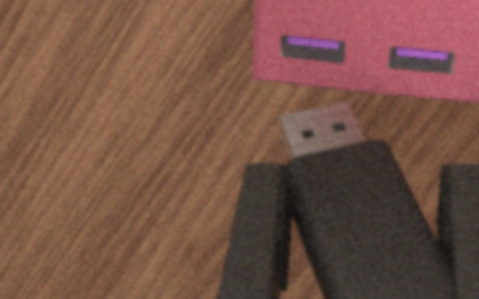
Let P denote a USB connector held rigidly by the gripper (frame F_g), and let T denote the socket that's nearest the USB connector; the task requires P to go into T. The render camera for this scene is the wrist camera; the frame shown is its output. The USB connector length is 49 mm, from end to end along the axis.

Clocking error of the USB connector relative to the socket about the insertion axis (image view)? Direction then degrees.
CCW 5 deg
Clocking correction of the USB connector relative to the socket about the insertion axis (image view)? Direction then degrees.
CW 5 deg
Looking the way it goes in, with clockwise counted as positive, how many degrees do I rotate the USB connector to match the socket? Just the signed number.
+5
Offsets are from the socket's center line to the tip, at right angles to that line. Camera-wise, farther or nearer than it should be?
Nearer
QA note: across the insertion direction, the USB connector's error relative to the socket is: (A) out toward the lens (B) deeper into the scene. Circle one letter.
A
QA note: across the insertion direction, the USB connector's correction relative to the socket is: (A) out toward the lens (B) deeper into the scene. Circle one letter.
B
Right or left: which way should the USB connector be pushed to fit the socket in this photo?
It should be pushed to the left.
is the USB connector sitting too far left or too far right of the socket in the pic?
too far right
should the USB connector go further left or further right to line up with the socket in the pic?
further left
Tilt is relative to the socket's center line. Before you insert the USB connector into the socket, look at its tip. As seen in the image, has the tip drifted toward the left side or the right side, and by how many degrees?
The left side, 24 degrees
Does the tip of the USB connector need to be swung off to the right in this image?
Yes.
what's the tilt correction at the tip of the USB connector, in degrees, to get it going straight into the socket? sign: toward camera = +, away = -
-8°
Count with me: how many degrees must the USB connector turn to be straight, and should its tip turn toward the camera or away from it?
8 degrees, away from the camera.
